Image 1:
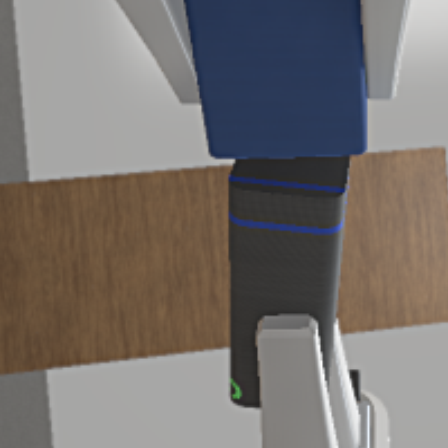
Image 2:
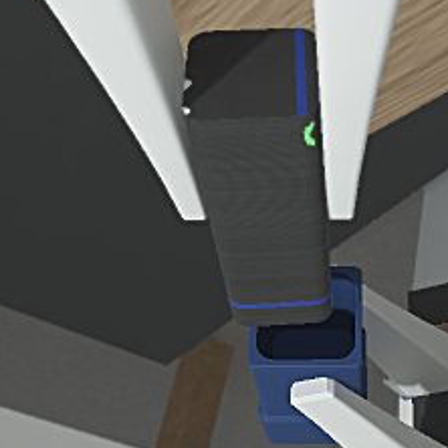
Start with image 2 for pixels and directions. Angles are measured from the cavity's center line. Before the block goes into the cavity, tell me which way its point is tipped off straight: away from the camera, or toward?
Toward

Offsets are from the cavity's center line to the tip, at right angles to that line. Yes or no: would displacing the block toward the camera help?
Yes

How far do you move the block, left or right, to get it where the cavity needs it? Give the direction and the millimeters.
4.5 mm right

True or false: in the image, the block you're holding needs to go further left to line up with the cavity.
False

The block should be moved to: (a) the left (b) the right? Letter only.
b

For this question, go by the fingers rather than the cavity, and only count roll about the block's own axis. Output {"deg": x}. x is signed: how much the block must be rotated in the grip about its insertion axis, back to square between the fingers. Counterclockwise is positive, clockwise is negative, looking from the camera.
{"deg": -3}

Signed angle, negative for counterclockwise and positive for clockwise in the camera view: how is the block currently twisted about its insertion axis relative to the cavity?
-3°

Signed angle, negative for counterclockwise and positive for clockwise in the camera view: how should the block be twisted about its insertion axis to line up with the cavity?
3°

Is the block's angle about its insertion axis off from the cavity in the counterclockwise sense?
Yes.
